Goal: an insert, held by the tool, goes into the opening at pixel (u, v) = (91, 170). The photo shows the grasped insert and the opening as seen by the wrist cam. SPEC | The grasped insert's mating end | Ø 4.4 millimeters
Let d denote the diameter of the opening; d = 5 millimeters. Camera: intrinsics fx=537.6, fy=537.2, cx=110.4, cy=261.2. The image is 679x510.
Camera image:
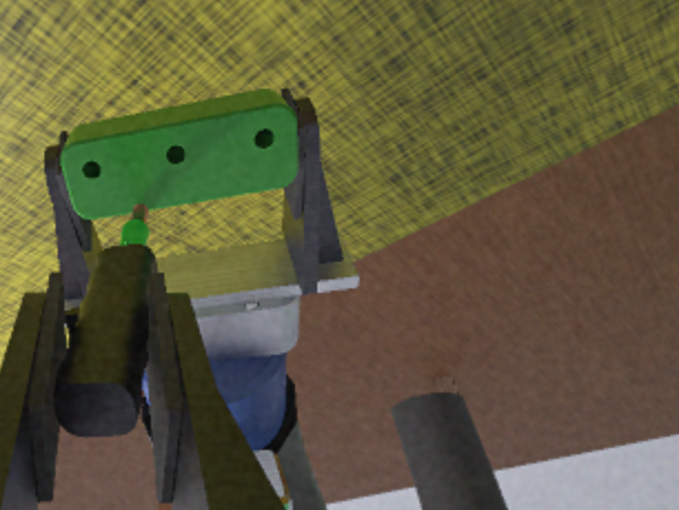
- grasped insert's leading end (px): (140, 210)
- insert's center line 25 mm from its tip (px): (130, 253)
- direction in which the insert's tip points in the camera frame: [0.14, -0.47, 0.87]
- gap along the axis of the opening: 0.1 cm
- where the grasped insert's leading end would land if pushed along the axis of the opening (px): (140, 208)

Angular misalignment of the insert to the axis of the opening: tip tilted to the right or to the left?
right

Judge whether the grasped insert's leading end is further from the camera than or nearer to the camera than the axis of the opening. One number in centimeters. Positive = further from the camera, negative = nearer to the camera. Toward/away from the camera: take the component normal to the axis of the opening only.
0.9

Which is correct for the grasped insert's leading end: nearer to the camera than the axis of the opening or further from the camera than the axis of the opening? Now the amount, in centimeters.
0.9 cm further

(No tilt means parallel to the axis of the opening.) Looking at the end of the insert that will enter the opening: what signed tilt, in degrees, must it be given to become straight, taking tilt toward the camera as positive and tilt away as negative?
1.8°

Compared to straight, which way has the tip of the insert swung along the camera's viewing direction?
Away from the camera

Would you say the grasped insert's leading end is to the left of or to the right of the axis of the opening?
right
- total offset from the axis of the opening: 1.7 cm
